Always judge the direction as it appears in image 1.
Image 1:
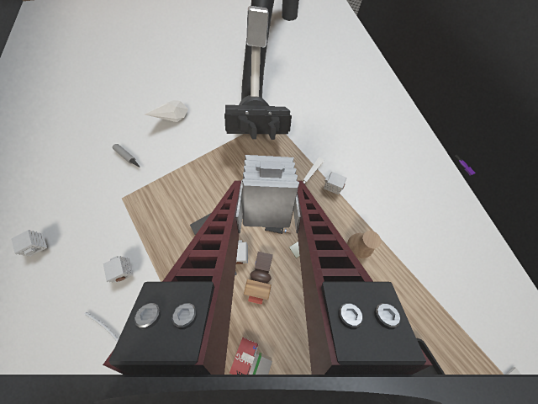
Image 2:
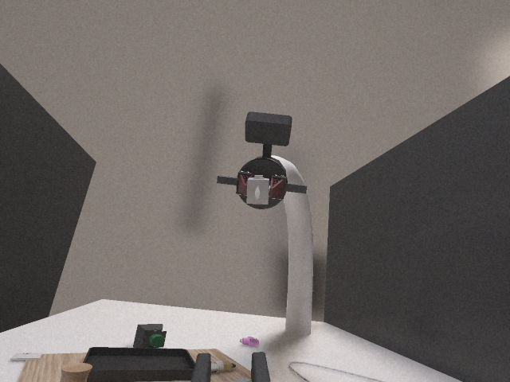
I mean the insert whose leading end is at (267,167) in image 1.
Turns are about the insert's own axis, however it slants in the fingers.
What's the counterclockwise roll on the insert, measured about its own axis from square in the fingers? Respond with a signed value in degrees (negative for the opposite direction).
-4

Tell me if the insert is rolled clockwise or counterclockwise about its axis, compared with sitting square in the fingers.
Clockwise
